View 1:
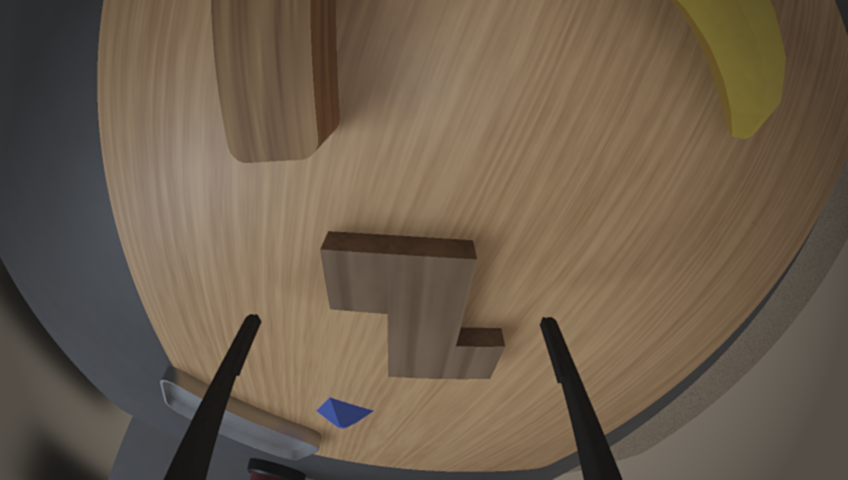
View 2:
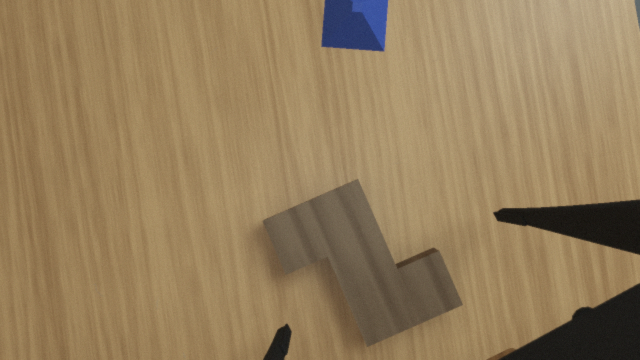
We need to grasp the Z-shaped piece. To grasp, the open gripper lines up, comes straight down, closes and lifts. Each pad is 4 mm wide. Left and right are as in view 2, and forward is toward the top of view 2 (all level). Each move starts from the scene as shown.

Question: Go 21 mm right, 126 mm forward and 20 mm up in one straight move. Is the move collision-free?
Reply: Yes.

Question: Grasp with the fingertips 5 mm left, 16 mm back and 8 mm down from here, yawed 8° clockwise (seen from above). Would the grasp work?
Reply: Yes.

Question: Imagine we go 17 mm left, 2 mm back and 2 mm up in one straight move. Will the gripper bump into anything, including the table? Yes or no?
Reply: No
